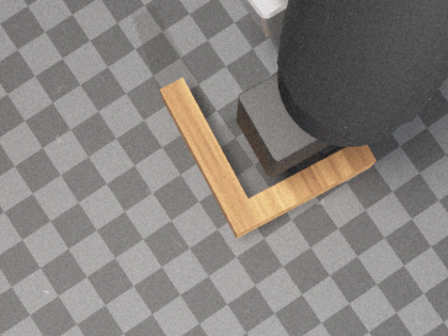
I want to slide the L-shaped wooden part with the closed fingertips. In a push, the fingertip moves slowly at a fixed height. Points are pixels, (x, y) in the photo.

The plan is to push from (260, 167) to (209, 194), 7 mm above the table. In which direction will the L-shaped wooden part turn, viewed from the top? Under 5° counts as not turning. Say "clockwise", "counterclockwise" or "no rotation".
no rotation

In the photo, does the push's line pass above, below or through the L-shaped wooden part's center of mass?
Through it
